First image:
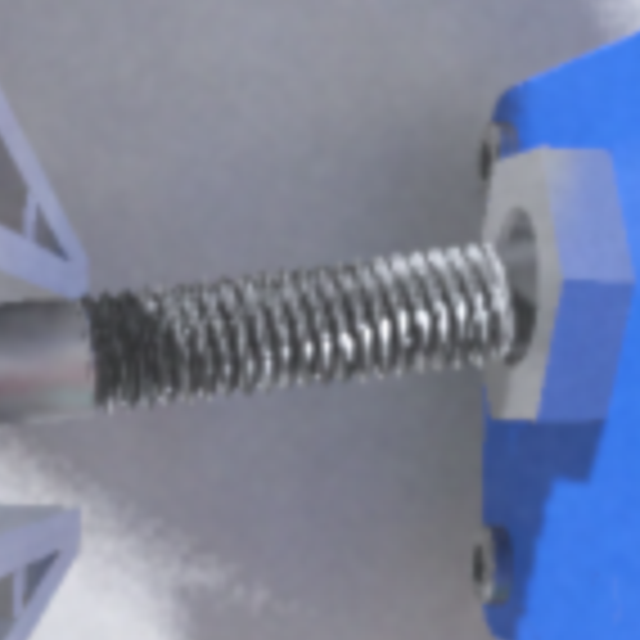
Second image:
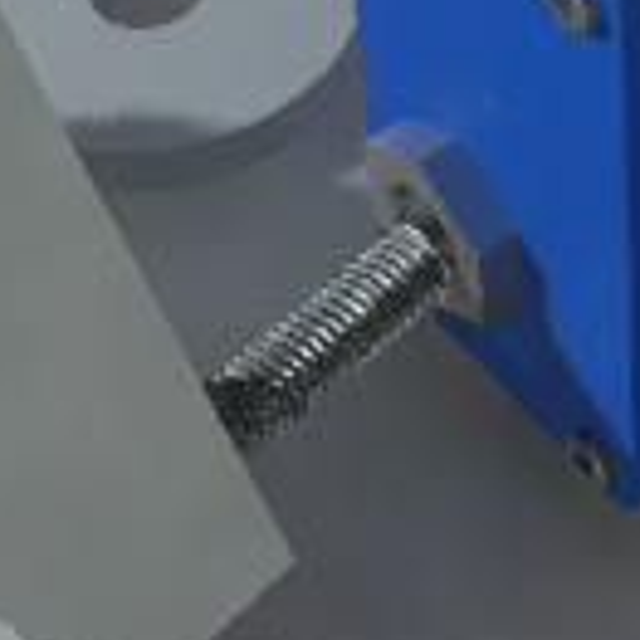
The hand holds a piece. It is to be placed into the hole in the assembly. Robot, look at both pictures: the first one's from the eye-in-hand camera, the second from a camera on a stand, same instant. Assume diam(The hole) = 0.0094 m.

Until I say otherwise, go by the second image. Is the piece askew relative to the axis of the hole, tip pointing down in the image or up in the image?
up
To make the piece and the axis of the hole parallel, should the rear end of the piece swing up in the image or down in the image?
up
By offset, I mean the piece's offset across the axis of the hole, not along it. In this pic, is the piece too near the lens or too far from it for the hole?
Too far
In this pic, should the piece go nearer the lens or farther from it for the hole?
Nearer
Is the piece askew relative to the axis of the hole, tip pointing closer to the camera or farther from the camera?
farther
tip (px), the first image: (494, 302)
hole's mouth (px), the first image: (514, 286)
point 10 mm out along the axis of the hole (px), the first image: (362, 281)
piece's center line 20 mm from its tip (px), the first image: (193, 341)
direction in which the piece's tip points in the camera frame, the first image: [0.98, -0.12, 0.14]
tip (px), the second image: (424, 258)
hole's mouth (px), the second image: (423, 233)
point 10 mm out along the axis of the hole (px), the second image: (331, 289)
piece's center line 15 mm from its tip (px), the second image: (303, 357)
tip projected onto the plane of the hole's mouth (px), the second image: (431, 254)
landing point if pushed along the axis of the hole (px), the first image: (505, 303)
